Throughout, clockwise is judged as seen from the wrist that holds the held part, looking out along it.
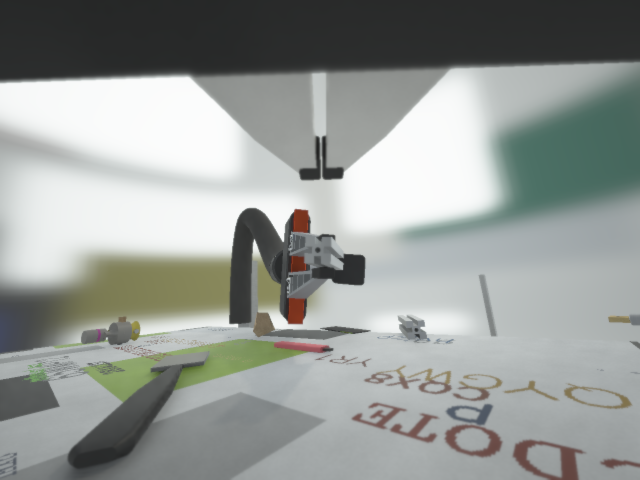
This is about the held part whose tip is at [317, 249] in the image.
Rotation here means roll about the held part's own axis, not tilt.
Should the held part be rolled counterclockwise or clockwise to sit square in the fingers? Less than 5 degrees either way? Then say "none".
none
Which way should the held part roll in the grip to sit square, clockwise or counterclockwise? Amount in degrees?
0 degrees
